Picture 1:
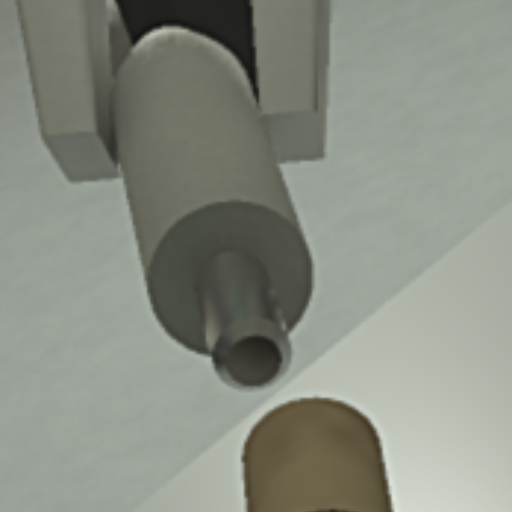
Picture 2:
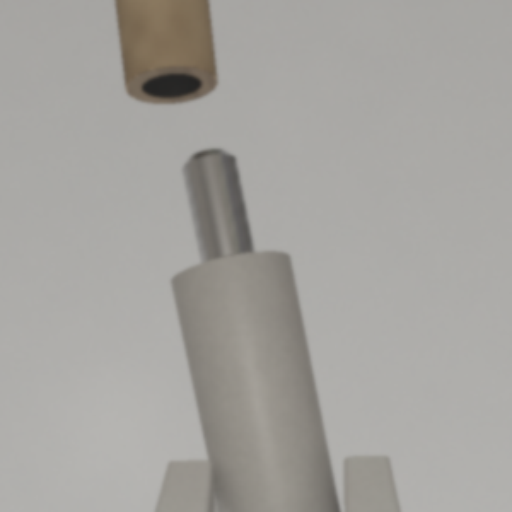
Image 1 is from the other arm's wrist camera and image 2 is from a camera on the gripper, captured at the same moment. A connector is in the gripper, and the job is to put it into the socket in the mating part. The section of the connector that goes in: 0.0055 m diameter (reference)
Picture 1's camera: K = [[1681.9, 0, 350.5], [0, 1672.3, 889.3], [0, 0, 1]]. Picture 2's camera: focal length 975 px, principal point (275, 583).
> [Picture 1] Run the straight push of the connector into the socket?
Not yet. Tilt the connector's tail end 5° right, pivoting on its tip. Move the connector 3.1 mm right and 2.7 mm to the far side. Then push it straight in.
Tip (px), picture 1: (254, 361)
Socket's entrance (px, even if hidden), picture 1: (312, 458)
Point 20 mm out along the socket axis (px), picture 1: (290, 301)
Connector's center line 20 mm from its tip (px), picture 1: (214, 224)
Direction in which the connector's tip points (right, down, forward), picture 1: [0.19, 0.73, -0.66]
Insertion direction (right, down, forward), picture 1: [0.09, 0.75, -0.66]
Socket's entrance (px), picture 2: (171, 85)
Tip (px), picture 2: (207, 156)
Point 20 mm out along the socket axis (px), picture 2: (195, 290)
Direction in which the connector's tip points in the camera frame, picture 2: [-0.20, -0.97, -0.11]
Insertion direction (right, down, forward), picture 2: [-0.11, -0.99, -0.11]
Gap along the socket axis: 8.0 mm
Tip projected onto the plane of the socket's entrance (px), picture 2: (197, 70)
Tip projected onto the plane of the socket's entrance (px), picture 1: (261, 428)
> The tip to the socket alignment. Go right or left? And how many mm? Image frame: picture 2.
2.7 mm left
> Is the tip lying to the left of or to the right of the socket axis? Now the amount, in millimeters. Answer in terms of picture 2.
2.7 mm right
